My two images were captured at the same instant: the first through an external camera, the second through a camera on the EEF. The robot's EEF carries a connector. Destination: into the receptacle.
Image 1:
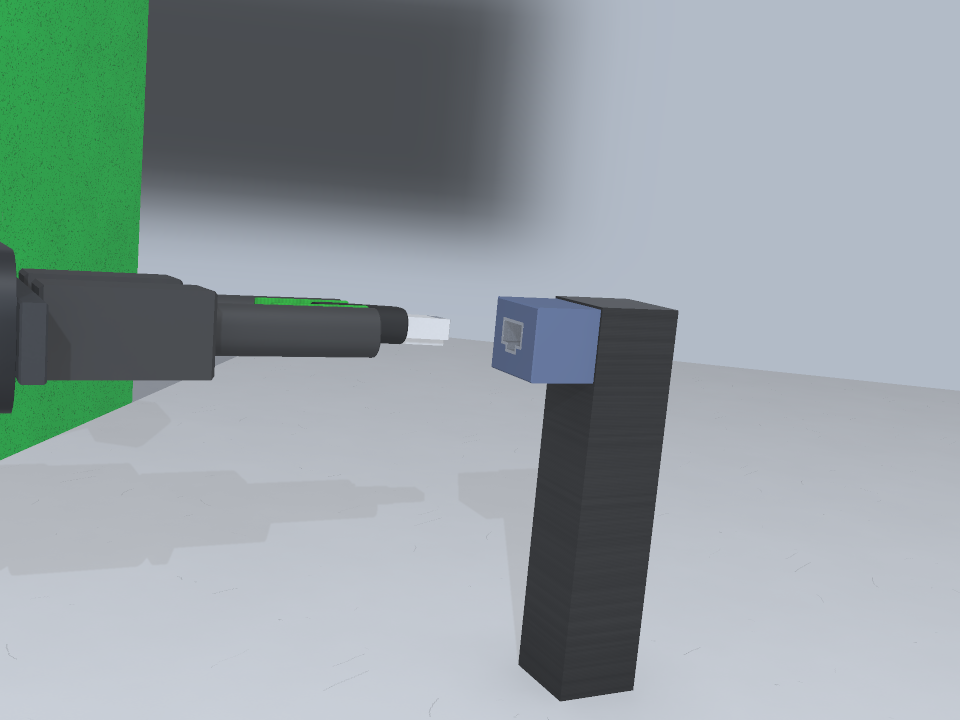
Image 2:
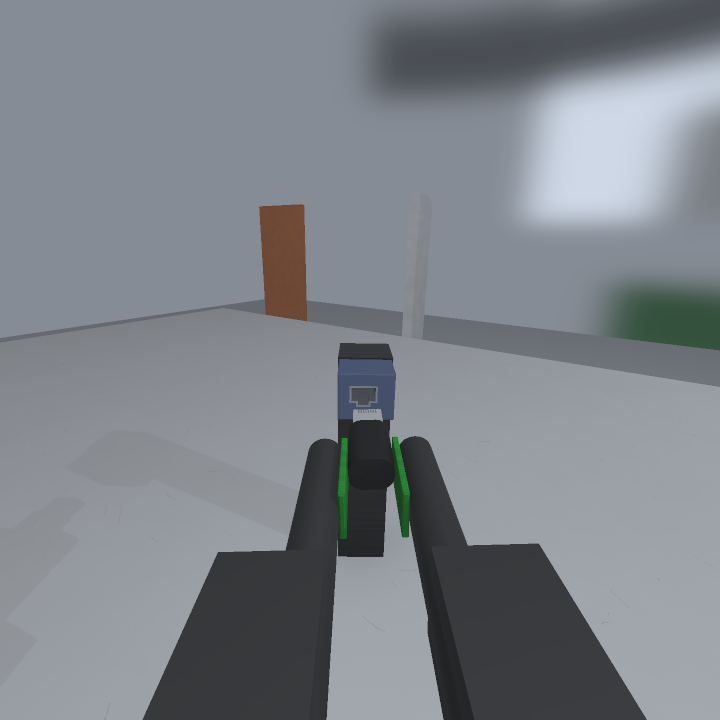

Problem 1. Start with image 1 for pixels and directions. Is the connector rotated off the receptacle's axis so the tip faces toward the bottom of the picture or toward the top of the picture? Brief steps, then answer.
Tip at (442, 327)
10 mm back along its center line: (413, 326)
If it were straight, that would be at (413, 327)
The difference has a component of 0.9 px toward the top of the picture
At about 3.16 px/mm, that's 0.9 / 3.16 = 0.3 mm
Its back end leans asin(0.3 / 10) = 2° that way, so its tip points toward the bottom of the picture
Answer: down
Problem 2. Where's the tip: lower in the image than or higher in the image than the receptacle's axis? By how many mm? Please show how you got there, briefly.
Tip at (442, 327), receptacle at (512, 333)
Gap along the axis ≈ 26.4 mm
Pushed straight in, it lands at (514, 329)
Its miss has a component of 3.6 px toward the top of the picture
Scale that way ≈ 3.01 px/mm
Offset = 3.6 / 3.01 = 1.2 mm
Answer: 1.2 mm higher
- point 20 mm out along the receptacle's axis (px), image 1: (458, 331)
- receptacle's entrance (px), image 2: (363, 394)
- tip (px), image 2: (367, 416)
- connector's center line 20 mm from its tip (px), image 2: (368, 439)
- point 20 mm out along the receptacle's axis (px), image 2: (364, 412)
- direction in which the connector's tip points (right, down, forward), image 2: [-0.01, -0.27, 0.96]
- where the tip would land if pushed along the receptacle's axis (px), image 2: (365, 392)
